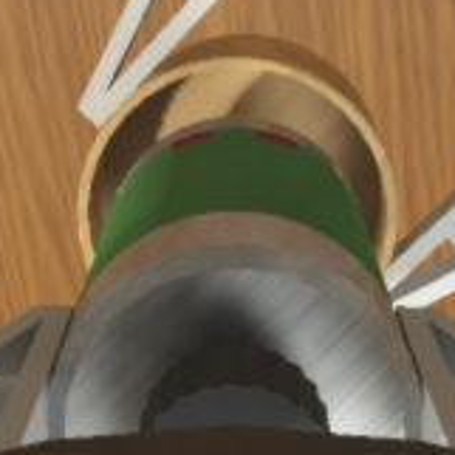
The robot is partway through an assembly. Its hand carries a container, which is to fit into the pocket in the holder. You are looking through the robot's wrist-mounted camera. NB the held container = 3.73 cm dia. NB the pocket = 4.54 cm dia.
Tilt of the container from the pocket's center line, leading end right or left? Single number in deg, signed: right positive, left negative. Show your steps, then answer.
Leading end at (235, 239)
50 mm back along its center line: (235, 344)
If it were straight, that would be at (219, 339)
The difference has a component of 15.7 px right
At about 8.66 px/mm, that's 15.7 / 8.66 = 1.8 mm
Its tail end leans asin(1.8 / 50) = 2° that way, so its leading end points left
Answer: -2

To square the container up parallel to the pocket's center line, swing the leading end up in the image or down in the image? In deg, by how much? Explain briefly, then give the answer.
Leading end at (235, 239)
50 mm back along its center line: (235, 344)
If it were straight, that would be at (219, 339)
The difference has a component of 5.5 px down in the image
At about 8.29 px/mm, that's 5.5 / 8.29 = 0.7 mm
Its tail end leans asin(0.7 / 50) = 1° that way, so its leading end points up in the image
Answer: Down, 1 degree

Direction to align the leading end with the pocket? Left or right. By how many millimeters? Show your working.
Leading end at (235, 239), pocket at (237, 217)
Gap along the axis ≈ 7.2 mm
Pushed straight in, it lands at (237, 228)
Its miss has a component of 0.2 px right
Scale that way ≈ 6.6 px/mm
Offset = 0.2 / 6.6 = 0.0 mm
Answer: 0.0 mm

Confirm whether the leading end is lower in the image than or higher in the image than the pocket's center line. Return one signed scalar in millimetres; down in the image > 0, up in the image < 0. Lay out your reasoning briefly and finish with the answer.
Leading end at (235, 239), pocket at (237, 217)
Gap along the axis ≈ 7.2 mm
Pushed straight in, it lands at (237, 228)
Its miss has a component of 11.1 px down in the image
Scale that way ≈ 6.45 px/mm
Offset = 11.1 / 6.45 = 1.7 mm
Answer: 1.7

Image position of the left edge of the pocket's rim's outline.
(87, 216)

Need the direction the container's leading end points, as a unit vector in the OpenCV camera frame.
[-0.01, -0.27, 0.96]

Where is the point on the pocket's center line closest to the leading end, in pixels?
(235, 228)

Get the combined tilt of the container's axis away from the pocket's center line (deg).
2 degrees
